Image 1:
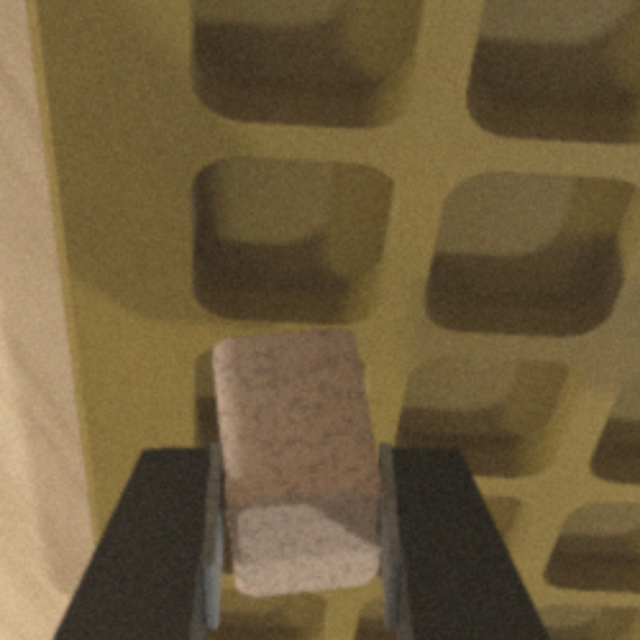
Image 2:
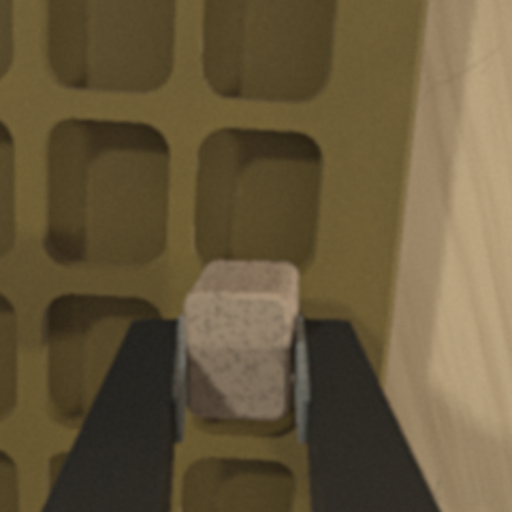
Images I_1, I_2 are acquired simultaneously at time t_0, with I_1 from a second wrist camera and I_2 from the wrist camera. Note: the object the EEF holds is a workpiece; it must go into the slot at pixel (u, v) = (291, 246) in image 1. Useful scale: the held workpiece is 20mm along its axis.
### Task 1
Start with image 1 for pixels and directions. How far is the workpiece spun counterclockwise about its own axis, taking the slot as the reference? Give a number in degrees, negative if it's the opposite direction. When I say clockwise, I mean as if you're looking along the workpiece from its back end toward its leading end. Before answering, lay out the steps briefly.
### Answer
Across its leading end, its midline runs from (222, 389) to (347, 377)
Matched to the slot, that would run from (222, 386) to (347, 379)
So it's rolled about 4° counterclockwise
Answer: 4
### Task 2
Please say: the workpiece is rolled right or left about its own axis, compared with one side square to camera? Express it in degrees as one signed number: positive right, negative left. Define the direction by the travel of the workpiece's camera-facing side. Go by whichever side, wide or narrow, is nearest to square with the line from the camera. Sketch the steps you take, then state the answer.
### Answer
Across its leading end, its midline runs from (222, 389) to (347, 377)
Square to the camera, that would run from (223, 391) to (347, 374)
So it's rolled about 4° right
Answer: 4
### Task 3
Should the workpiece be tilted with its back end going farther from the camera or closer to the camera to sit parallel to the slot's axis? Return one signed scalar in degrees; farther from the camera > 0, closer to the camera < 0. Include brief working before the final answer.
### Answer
Leading end at (285, 383)
20 mm back along its center line: (307, 545)
If it were straight, that would be at (279, 546)
The difference has a component of 0.1 px closer to the camera
At about 5.08 px/mm, that's 0.1 / 5.08 = 0.0 mm
Its back end leans asin(0.0 / 20) = 0° that way
Answer: 0
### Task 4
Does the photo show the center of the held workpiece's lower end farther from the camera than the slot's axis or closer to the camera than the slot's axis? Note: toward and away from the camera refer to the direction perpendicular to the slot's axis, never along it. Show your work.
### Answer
Image 1: leading end at (285, 383), slot at (291, 246)
Image 2: leading end at (251, 317), slot at (246, 371)
Let g be the gap along the axis, d the offset away from image 1's camera, and s the offset to the right in image 1
s ≈ -0.2 mm
In image 1 it looks 14.3 mm out along the axis: 0.74 g + 0.67 d = 14.3
In image 2 it looks -8.5 mm out along the axis: 0.34 g - 0.94 d - 0.1 s = -8.5
Solving: g = 8.4 mm, d = 12.1 mm
Answer: farther
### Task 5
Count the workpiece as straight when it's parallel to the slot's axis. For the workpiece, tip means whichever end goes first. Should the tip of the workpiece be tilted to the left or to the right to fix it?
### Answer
The tip should be tilted to the right.
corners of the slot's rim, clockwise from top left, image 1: (190, 152), (406, 165), (378, 327), (192, 317)
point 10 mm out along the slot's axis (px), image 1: (289, 323)
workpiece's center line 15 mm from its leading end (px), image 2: (240, 346)
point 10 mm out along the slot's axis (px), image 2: (248, 392)
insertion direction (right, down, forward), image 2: [-0.02, -0.31, 0.95]
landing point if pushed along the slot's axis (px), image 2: (250, 303)
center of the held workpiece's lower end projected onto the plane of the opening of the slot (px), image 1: (287, 322)
